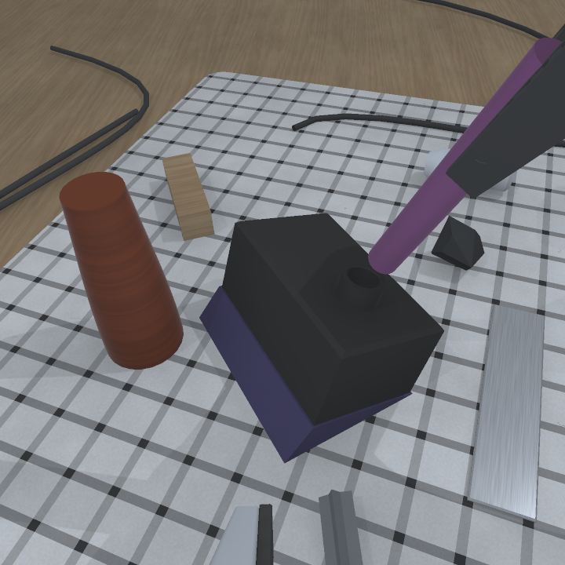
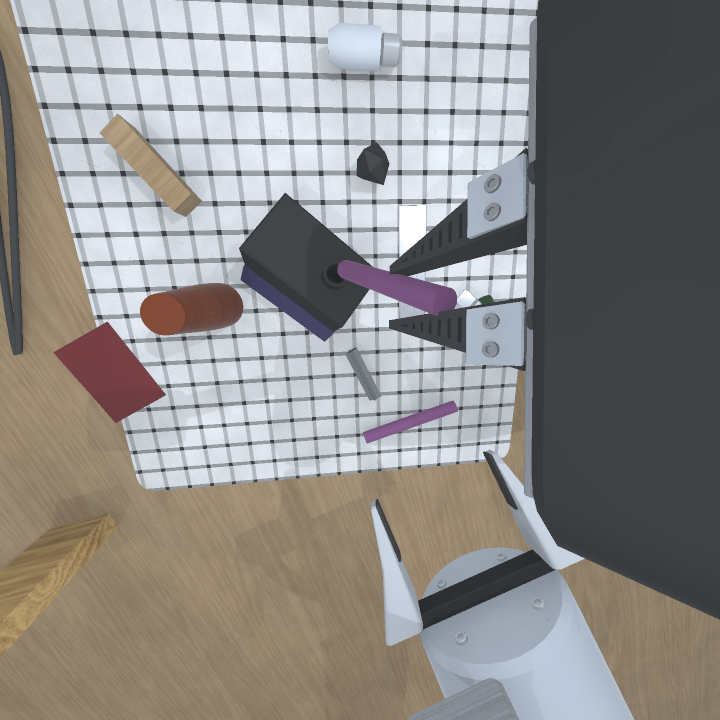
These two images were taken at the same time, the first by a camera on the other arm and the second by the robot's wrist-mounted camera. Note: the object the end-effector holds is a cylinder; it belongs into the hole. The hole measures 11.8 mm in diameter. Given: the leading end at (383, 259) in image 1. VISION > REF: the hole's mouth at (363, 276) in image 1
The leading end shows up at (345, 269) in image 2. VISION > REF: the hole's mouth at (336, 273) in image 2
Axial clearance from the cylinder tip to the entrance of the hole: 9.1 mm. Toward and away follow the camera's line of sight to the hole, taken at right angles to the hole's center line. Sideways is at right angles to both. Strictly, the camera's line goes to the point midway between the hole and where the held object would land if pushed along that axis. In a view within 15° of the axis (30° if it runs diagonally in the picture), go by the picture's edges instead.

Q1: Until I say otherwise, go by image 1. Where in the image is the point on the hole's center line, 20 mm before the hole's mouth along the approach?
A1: (383, 228)
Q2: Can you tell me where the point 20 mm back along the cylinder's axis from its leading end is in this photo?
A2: (409, 229)
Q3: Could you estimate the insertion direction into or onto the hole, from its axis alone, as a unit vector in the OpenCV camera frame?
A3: [-0.22, 0.78, 0.59]
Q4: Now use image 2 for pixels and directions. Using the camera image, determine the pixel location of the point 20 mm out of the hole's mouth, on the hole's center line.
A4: (343, 263)
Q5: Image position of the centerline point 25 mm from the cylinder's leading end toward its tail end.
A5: (365, 276)
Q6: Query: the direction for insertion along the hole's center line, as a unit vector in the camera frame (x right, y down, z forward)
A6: [-0.27, 0.00, 0.96]
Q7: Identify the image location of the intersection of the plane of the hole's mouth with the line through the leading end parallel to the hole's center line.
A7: (342, 273)
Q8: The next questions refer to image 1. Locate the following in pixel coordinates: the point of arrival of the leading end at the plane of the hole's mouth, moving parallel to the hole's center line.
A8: (374, 281)
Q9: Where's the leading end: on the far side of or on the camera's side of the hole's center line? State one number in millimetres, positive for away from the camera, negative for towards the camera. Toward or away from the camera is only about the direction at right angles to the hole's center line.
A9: 0
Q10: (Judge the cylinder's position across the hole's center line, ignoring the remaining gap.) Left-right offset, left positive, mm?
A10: -4 mm
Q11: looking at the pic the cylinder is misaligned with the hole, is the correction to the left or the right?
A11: to the left
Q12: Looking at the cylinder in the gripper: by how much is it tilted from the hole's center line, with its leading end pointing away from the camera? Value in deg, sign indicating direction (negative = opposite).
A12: 24
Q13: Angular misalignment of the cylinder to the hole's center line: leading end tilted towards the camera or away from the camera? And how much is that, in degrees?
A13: 24° away
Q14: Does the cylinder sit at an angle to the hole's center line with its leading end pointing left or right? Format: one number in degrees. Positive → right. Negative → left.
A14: -10
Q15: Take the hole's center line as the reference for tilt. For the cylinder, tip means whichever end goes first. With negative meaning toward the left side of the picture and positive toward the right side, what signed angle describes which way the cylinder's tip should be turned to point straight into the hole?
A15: +10°
